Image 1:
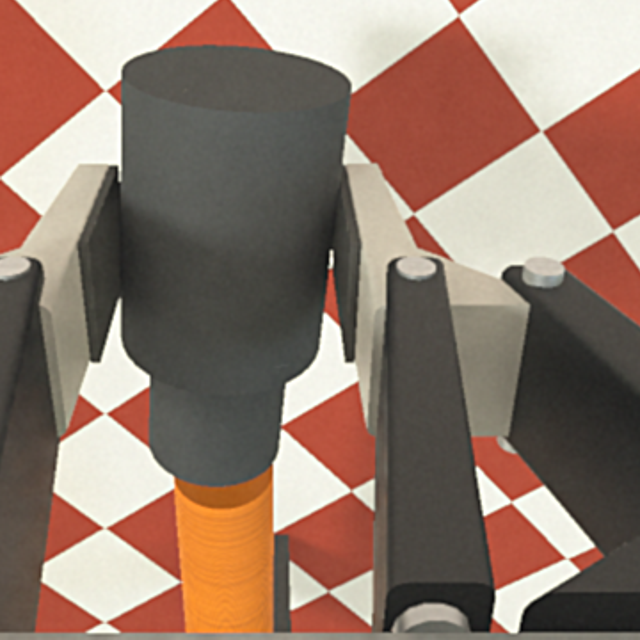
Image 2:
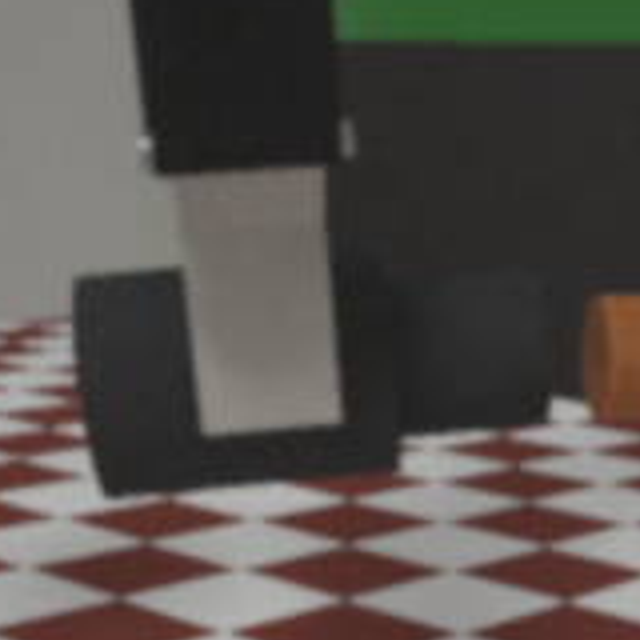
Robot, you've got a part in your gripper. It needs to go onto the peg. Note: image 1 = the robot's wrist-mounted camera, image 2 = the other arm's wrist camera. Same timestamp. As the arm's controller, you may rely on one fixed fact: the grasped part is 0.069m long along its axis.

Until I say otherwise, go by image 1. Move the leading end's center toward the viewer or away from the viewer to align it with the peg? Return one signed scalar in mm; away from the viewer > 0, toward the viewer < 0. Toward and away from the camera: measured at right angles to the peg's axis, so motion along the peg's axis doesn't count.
+1.5

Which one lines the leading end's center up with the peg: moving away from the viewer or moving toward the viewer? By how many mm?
1.5 mm away

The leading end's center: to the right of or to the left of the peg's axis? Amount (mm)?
1.4 mm left

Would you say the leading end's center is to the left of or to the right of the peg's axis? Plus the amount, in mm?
1.4 mm left

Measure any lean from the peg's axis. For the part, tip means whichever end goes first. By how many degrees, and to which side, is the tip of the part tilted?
5° to the left

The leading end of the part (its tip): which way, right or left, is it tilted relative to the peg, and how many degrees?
Left, 5°

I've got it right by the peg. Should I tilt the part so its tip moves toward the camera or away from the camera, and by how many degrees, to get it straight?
Tip away from the camera, 6°

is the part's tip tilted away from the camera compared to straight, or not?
no

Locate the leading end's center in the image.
(214,440)

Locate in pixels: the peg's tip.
(223,468)

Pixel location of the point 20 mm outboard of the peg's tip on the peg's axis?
(220,390)

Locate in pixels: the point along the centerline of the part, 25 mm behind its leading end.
(221,325)

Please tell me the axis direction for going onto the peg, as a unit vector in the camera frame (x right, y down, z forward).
[0.00, 0.85, 0.53]

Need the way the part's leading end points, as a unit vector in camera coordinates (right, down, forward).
[-0.08, 0.90, 0.43]

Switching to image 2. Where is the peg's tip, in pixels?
(595,357)

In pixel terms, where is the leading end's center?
(540,347)

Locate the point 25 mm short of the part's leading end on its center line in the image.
(380,362)

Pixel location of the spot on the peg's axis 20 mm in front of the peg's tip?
(469,356)

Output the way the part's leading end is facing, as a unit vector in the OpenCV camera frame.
[0.99, -0.11, 0.07]

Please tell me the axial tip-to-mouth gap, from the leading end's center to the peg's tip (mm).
9.1

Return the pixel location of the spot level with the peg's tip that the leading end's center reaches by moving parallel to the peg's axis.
(597,348)

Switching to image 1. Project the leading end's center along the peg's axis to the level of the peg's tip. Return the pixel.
(216,475)

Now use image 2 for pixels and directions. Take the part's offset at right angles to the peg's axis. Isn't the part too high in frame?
Yes

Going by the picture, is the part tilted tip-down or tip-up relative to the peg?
tip-up
